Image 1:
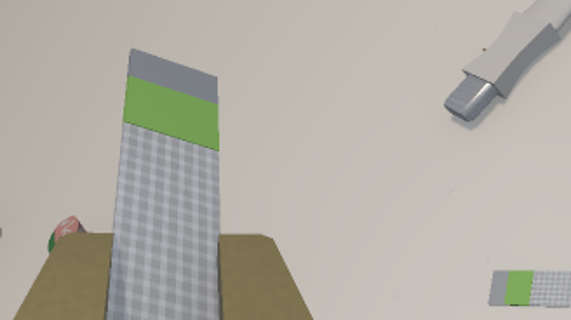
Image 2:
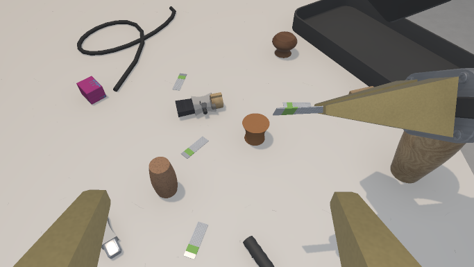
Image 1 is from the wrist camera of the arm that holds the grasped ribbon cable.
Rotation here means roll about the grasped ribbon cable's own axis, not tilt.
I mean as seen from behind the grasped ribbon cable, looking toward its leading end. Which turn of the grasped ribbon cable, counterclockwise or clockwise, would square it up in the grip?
Counterclockwise
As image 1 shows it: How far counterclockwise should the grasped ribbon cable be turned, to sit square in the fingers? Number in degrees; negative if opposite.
23.2
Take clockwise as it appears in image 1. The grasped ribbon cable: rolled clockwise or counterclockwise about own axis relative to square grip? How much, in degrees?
Clockwise, 23.2 degrees
